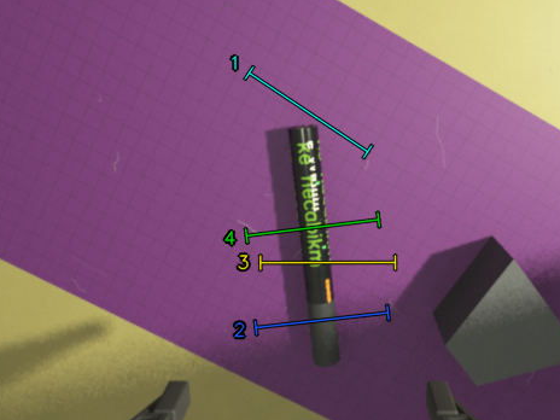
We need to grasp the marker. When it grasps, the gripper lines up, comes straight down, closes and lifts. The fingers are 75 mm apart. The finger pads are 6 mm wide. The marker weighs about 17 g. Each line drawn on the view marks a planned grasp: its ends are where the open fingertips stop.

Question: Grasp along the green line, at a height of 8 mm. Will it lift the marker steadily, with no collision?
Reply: Yes
